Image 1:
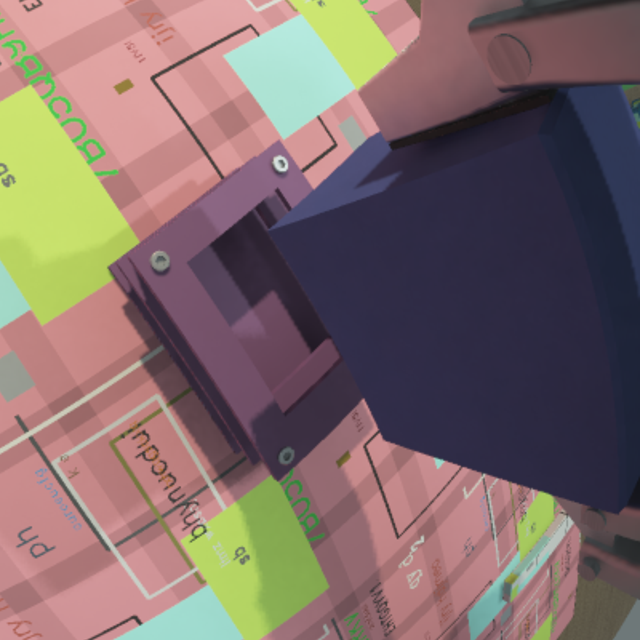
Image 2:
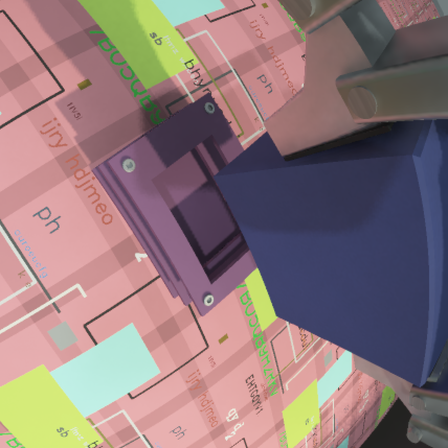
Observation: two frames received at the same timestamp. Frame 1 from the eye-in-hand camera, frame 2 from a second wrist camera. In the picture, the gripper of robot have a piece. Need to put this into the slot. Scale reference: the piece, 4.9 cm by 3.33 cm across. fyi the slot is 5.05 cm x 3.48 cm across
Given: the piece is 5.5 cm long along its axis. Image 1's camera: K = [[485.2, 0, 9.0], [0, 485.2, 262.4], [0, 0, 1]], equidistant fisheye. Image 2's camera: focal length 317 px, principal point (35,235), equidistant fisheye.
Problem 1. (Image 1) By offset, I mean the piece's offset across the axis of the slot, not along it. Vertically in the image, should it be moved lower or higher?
Lower
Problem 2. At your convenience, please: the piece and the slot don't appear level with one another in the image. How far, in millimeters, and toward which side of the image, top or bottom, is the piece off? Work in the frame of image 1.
Toward the top, 1.7 mm
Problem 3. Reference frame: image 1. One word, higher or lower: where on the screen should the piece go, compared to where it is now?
lower
